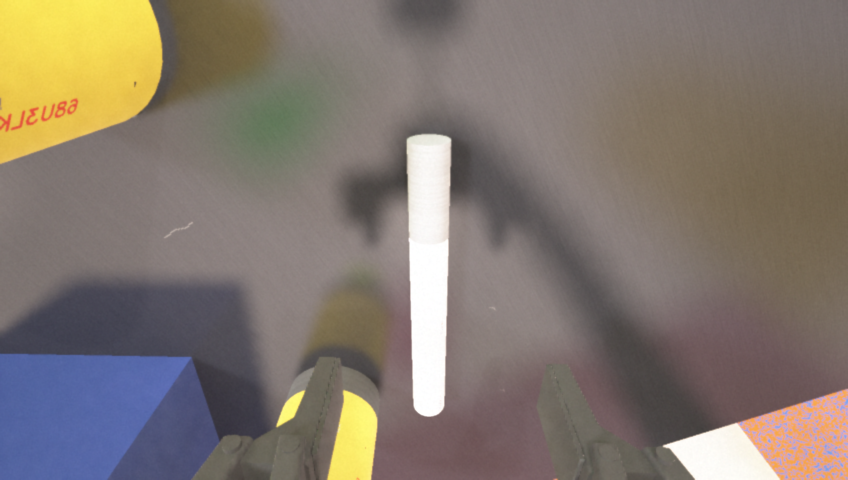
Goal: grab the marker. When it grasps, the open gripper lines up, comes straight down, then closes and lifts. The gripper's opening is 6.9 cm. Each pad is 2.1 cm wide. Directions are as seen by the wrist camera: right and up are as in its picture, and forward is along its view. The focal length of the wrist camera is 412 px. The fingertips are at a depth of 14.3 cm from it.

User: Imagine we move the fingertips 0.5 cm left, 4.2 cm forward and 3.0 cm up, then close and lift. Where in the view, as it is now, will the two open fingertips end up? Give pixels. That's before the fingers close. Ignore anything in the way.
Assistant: (350, 280) and (504, 284)

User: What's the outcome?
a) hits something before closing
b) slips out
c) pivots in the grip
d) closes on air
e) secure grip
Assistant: e

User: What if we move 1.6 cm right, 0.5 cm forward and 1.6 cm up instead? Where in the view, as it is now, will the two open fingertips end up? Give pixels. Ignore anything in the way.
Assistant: (390, 329) and (581, 335)

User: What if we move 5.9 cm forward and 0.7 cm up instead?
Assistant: (366, 324) and (507, 329)

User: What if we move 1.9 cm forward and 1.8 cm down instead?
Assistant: (352, 409) and (527, 414)

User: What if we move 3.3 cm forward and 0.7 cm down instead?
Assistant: (357, 369) and (519, 374)
